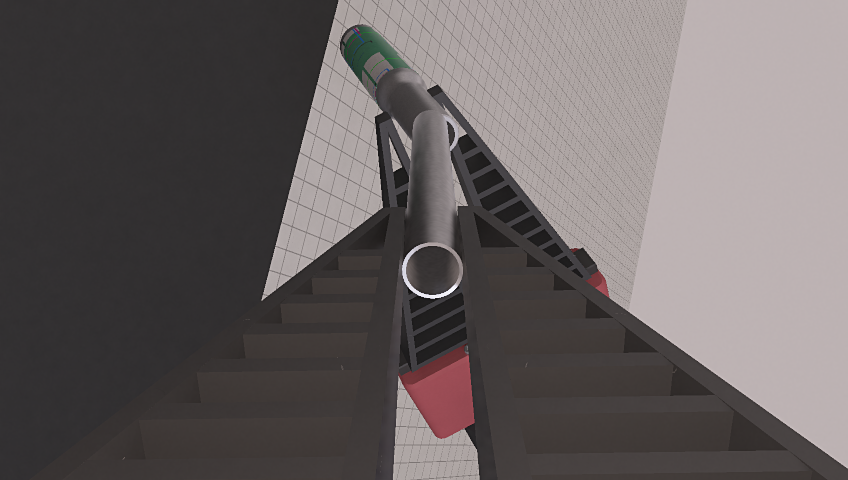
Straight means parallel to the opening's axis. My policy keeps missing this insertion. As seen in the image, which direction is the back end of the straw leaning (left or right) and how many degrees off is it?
Left, 17 degrees
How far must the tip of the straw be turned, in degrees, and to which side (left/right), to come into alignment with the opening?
17 degrees, left
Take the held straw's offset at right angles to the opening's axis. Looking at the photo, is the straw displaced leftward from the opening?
Yes
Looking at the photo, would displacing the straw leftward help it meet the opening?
No
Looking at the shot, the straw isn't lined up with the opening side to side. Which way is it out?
Left
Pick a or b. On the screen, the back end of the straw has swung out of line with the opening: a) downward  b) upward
b
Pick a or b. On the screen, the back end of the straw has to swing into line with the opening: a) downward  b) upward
a
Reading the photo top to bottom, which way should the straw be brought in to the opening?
Toward the bottom
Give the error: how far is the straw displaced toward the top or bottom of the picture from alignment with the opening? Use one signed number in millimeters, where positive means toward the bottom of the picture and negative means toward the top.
-3.9 mm
